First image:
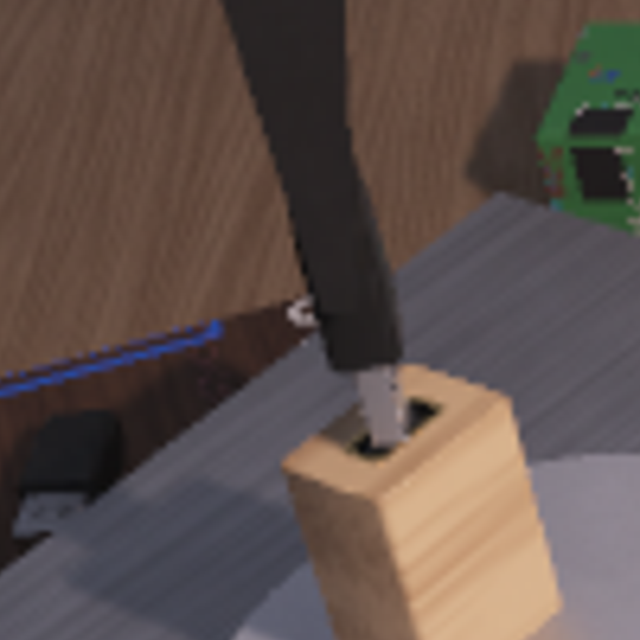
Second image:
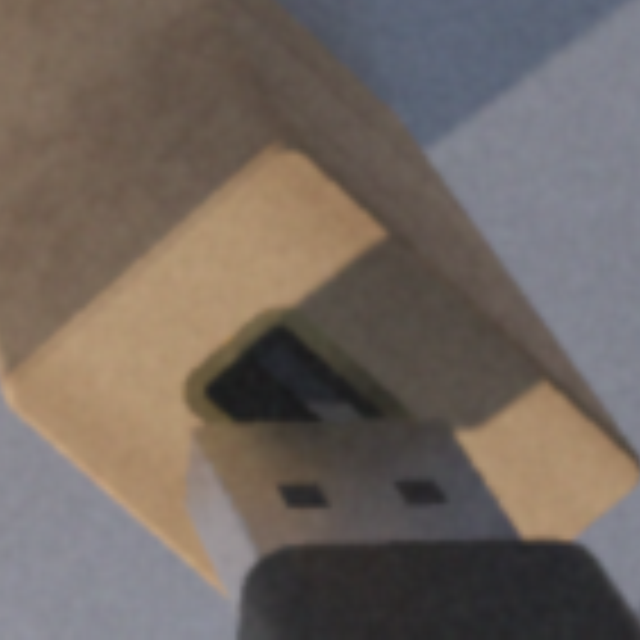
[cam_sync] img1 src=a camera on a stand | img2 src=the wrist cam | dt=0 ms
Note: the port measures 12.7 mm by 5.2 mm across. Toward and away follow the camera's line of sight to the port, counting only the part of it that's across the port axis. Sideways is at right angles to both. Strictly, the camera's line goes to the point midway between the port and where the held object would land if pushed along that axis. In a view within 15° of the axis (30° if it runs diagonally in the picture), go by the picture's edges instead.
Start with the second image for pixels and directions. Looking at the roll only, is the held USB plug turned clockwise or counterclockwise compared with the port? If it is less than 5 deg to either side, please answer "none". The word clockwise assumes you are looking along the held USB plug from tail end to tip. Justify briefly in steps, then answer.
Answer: Across its tip, its midline runs from (185, 464) to (441, 457)
Matched to the port, that would run from (227, 384) to (398, 535)
So it's rolled about 44° counterclockwise
Answer: counterclockwise
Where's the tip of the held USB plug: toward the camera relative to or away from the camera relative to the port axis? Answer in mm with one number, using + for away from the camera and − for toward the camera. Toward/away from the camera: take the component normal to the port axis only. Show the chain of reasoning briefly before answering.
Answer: The second image: tip at (314, 461), port at (328, 435)
The first image: tip at (389, 421), port at (394, 429)
Let g be the gap along the axis, d the offset away from the second image's camera, and s the offset to the right in the second image
s ≈ -1.1 mm
In the second image it looks 0.7 mm out along the axis: 0.61 g + 0.79 d + 0.01 s = 0.7
In the first image it looks -0.3 mm across the axis (right is positive): 0.93 d - 0.36 s = -0.3
Solving: g = 2.1 mm, d = -0.7 mm
Answer: -0.7
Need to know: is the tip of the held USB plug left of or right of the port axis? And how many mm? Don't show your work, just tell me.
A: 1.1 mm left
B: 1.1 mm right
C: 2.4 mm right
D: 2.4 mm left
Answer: A
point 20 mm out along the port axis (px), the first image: (356, 298)
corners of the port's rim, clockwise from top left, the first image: (347, 449), (411, 399), (440, 409), (377, 460)
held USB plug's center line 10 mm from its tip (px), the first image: (370, 355)
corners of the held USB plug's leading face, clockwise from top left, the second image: (189, 421), (446, 415), (437, 499), (182, 506)
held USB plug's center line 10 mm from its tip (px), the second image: (392, 601)
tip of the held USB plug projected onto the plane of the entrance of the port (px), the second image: (299, 432)
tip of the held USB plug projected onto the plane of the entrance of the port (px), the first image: (393, 435)
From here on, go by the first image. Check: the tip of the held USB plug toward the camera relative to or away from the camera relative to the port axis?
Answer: toward
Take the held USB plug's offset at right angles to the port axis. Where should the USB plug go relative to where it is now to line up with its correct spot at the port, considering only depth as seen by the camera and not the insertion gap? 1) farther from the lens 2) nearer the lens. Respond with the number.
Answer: 1
